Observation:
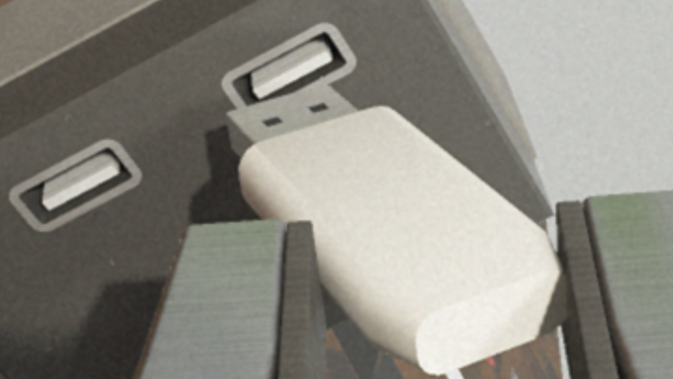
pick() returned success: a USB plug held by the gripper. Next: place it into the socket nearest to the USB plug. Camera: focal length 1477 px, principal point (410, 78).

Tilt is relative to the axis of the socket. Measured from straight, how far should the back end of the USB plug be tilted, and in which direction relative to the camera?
8°, away from the camera
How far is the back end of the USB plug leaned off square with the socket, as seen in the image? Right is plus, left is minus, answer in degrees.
18°
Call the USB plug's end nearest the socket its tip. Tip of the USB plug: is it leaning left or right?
Left.
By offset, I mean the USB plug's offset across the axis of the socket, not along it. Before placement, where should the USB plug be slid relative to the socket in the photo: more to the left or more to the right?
It should be slid more to the right.
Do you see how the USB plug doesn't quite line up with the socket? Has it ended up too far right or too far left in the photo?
It's ended up too far left.
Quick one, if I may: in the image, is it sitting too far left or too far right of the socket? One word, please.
left
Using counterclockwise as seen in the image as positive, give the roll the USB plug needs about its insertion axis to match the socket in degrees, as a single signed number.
23
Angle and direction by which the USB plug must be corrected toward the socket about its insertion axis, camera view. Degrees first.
23° counterclockwise
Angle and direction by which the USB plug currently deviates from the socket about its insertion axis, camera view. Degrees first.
23° clockwise
